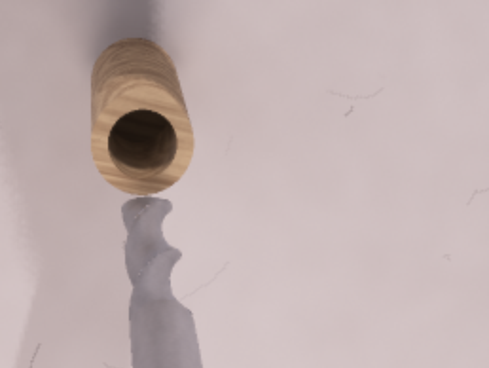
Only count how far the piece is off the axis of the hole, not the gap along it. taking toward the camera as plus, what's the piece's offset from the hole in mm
-12 mm
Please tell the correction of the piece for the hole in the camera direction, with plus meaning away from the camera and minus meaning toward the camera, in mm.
-12 mm
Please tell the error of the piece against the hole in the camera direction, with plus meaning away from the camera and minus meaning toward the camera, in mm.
+12 mm
